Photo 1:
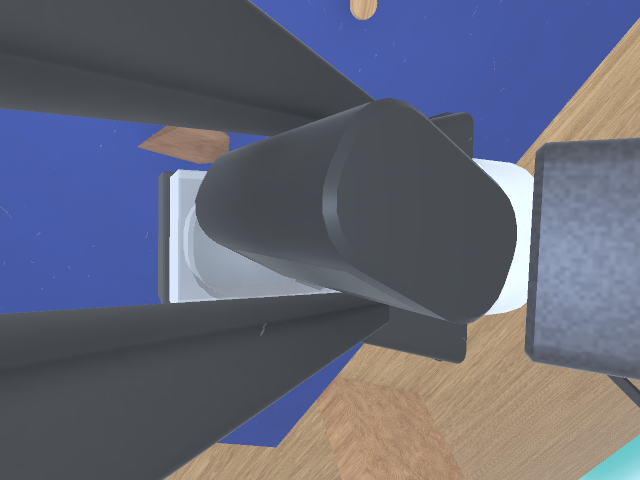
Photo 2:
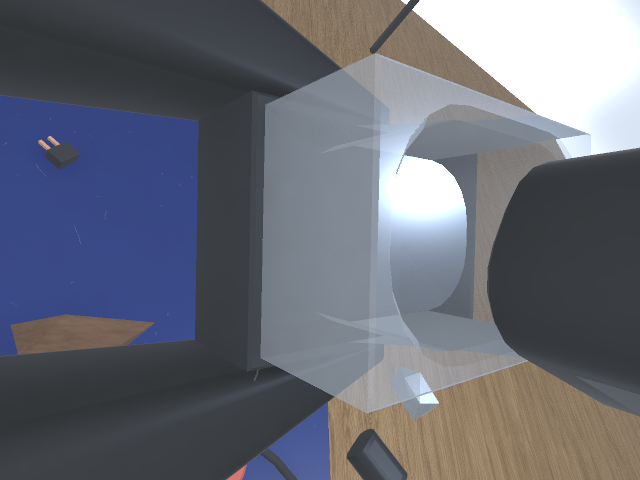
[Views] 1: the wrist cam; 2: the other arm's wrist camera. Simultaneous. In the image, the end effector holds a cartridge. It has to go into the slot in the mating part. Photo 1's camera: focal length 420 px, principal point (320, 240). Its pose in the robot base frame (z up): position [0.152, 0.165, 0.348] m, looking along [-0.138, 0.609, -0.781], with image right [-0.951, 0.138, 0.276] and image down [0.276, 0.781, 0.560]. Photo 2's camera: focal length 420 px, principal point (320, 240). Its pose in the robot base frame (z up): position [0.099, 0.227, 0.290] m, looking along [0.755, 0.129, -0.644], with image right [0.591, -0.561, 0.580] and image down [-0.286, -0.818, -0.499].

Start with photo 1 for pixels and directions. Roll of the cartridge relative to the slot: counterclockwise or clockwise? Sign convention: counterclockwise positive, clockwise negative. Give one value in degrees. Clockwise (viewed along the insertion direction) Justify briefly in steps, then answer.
Across its leading end, its midline runs from (252, 255) to (287, 180)
Matched to the slot, that would run from (269, 259) to (271, 175)
So it's rolled about 26° clockwise
Answer: -26

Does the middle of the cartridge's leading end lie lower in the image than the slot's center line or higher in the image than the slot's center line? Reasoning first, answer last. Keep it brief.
Leading end at (270, 217), slot at (277, 243)
Gap along the axis ≈ 6.0 mm
Pushed straight in, it lands at (261, 217)
Its miss has a component of 24.2 px up in the image
Scale that way ≈ 4.49 px/mm
Offset = 24.2 / 4.49 = 5.4 mm
Answer: Higher

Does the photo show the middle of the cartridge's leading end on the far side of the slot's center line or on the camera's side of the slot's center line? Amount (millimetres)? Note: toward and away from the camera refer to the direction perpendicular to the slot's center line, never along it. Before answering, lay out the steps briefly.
Photo 1: leading end at (270, 217), slot at (277, 243)
Photo 2: leading end at (581, 291), slot at (510, 237)
Let g be the gap along the axis, d the offset away from photo 1's camera, and s the offset downward in photo 1
s ≈ -5.4 mm
In photo 1 it looks -2.3 mm out along the axis: 0.33 g + 0.94 d + 0.08 s = -2.3
In photo 2 it looks 7.1 mm out along the axis: 0.88 g - 0.48 d + 0.03 s = 7.1
Solving: g = 6.0 mm, d = -4.1 mm
Answer: Camera's side, 4.1 mm

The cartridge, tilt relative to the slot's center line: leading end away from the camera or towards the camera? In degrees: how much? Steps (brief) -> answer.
Leading end at (270, 217)
30 mm back along its center line: (359, 219)
If it were straight, that would be at (335, 217)
The difference has a component of 24.5 px away from the camera
At about 6.08 px/mm, that's 24.5 / 6.08 = 4.0 mm
Its back end leans asin(4.0 / 30) = 8° that way, so its leading end points towards the camera
Answer: Towards, 8°

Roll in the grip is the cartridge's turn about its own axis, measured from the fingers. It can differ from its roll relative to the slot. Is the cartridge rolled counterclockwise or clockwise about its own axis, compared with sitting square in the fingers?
Clockwise

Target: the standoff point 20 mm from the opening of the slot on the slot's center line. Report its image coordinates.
(313, 249)

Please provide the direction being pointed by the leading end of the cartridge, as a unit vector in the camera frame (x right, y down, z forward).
[-0.54, -0.05, 0.84]

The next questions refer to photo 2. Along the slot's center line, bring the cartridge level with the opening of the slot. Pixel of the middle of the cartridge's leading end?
(525, 285)
